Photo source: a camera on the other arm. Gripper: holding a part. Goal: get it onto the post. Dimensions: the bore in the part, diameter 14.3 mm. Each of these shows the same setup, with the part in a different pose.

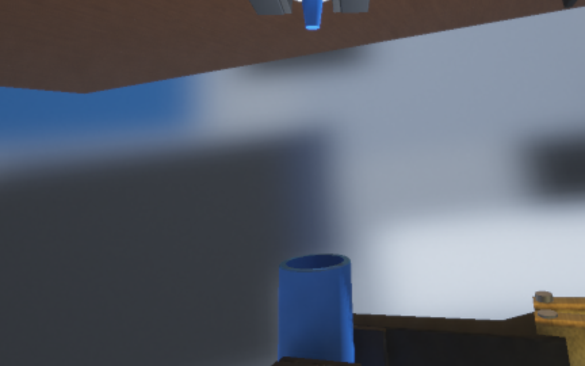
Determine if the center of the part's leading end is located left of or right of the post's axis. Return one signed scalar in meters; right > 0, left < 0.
0.0000
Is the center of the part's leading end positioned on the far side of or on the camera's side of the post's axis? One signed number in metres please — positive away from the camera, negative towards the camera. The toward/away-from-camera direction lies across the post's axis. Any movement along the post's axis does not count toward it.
0.0000
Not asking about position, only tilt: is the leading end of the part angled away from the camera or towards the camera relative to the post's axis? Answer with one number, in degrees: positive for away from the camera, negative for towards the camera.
0

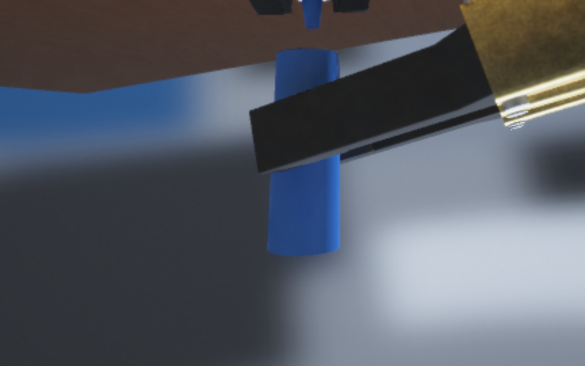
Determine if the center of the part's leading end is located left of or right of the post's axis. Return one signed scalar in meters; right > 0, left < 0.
-0.0013
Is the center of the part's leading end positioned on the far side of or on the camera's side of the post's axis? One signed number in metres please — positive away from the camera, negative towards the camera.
-0.0016
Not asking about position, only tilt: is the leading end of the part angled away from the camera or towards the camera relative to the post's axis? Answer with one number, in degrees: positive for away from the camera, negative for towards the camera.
-1

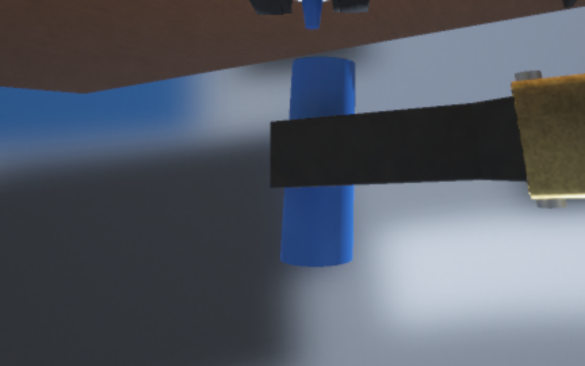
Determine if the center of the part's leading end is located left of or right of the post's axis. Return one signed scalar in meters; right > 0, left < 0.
0.0032
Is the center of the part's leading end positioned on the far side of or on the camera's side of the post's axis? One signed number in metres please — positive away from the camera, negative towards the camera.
-0.0016
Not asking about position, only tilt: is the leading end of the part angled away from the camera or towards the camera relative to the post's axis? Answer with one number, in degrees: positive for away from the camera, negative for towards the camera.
0

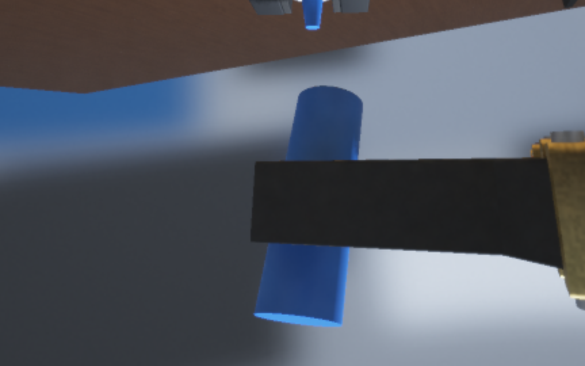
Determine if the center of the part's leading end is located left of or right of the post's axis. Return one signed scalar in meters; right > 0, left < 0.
0.0047
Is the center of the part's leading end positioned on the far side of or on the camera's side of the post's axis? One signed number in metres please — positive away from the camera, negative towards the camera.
-0.0027
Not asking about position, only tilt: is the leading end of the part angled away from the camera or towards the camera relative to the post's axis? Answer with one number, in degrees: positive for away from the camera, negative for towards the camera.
21

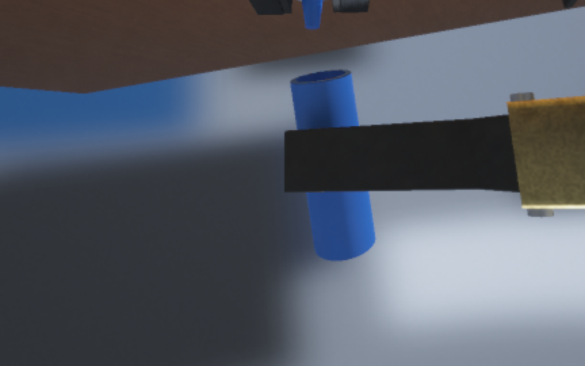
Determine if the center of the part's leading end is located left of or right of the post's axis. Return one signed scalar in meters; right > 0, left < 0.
0.0021
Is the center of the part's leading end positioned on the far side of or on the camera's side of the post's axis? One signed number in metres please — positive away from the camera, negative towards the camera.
0.0027
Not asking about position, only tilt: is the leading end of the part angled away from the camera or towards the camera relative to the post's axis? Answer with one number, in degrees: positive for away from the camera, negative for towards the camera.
-18

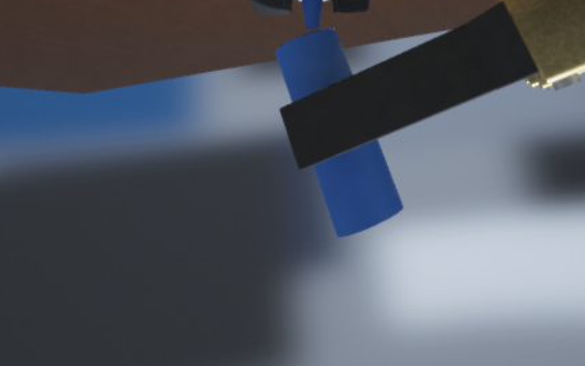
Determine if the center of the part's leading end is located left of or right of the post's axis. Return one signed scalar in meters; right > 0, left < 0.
-0.0019
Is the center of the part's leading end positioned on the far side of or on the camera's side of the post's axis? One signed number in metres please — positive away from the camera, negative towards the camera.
-0.0043

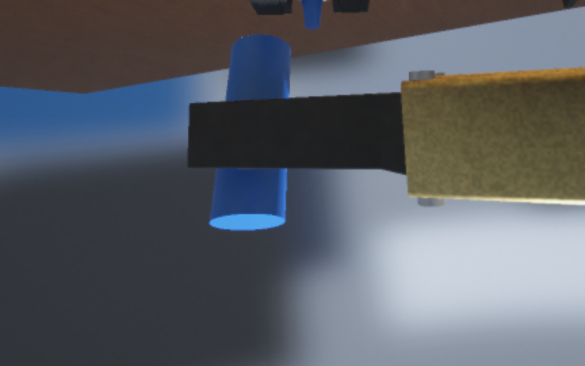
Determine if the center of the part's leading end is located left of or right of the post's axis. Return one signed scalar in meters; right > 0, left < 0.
-0.0150
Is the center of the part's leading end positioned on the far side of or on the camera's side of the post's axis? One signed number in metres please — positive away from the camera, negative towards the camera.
0.0115
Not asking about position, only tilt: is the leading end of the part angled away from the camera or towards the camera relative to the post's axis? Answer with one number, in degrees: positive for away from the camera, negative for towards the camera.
19

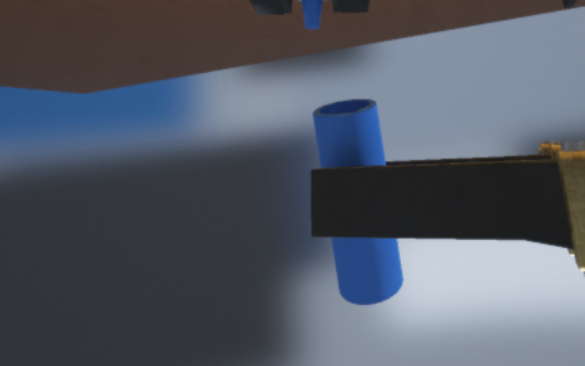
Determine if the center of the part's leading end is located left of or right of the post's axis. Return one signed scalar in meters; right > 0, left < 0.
0.0085
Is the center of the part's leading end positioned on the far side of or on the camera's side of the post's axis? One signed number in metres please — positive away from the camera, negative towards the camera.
-0.0008
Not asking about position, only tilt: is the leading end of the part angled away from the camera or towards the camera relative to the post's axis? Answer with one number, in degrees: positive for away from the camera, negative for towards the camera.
-18
